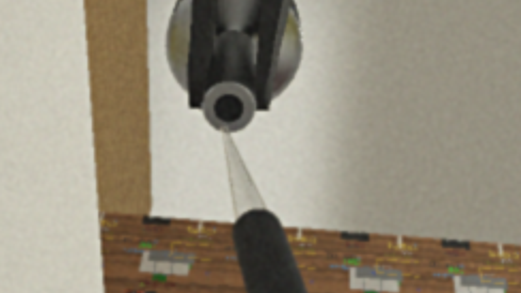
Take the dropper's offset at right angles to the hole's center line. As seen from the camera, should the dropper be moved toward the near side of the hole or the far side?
far
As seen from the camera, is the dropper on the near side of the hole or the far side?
near
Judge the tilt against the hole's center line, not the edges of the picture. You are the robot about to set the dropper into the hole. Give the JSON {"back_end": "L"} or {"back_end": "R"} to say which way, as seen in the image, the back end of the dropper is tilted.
{"back_end": "R"}
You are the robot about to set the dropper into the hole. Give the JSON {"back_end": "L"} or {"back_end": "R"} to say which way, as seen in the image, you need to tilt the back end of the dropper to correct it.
{"back_end": "L"}
